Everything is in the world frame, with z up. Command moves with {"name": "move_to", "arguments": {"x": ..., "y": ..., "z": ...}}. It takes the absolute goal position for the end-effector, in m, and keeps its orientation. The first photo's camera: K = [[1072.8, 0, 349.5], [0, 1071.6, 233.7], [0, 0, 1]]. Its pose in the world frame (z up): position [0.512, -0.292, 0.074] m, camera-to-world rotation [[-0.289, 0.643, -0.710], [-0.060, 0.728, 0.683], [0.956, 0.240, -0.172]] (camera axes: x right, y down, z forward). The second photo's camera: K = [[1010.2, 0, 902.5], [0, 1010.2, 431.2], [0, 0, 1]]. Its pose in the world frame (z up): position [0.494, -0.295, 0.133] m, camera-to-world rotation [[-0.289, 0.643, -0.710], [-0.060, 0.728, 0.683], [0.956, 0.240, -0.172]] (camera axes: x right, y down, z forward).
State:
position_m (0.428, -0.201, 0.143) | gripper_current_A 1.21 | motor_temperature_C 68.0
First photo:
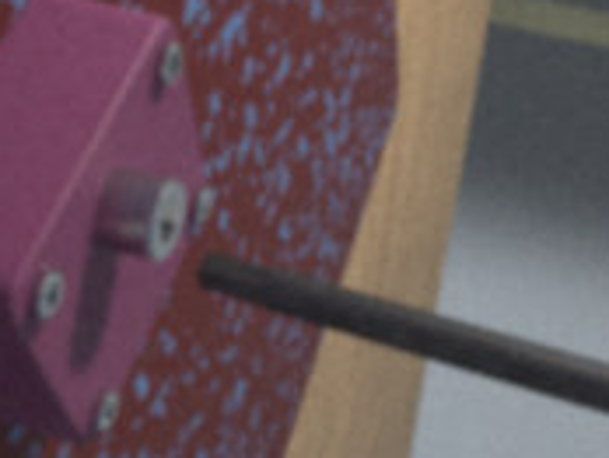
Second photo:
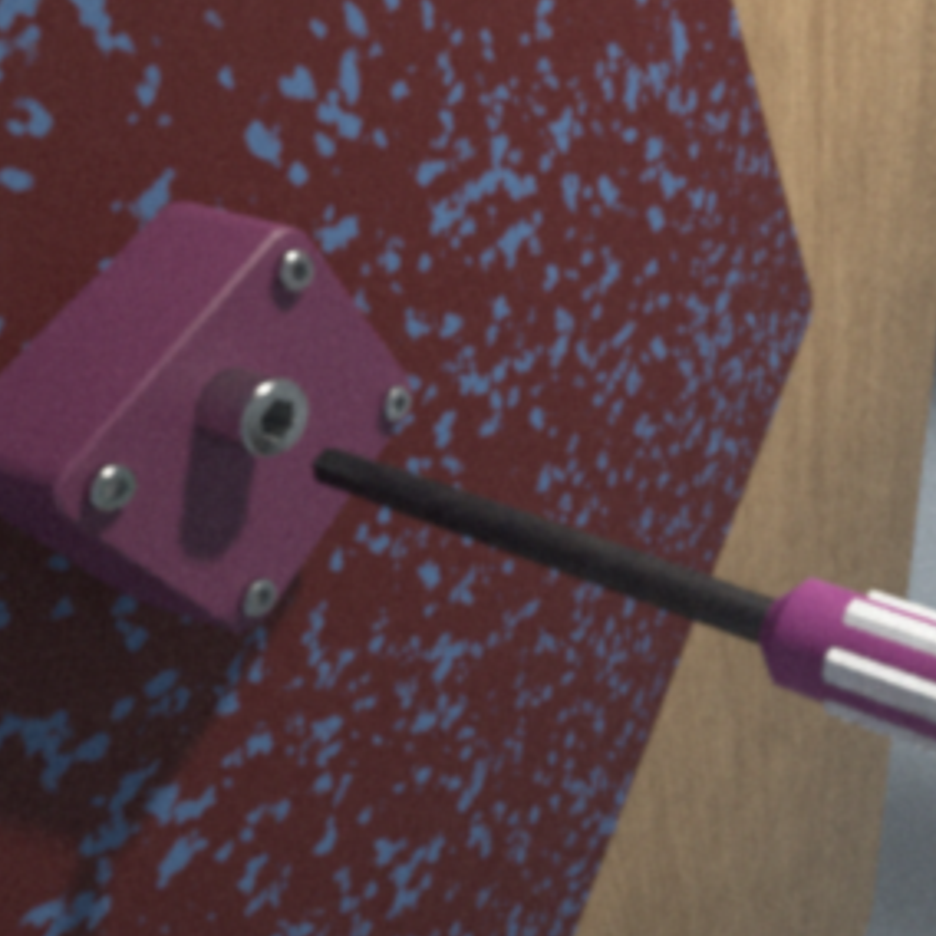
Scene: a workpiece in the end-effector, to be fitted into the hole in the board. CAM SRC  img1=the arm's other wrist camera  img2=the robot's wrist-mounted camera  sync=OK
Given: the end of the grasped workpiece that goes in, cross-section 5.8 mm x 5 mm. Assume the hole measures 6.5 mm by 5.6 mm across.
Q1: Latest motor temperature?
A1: 68.0 C

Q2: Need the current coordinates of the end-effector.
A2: (0.428, -0.201, 0.143)

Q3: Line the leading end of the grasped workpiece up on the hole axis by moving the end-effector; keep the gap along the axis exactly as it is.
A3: {"name": "move_to", "arguments": {"x": 0.428, "y": -0.208, "z": 0.143}}
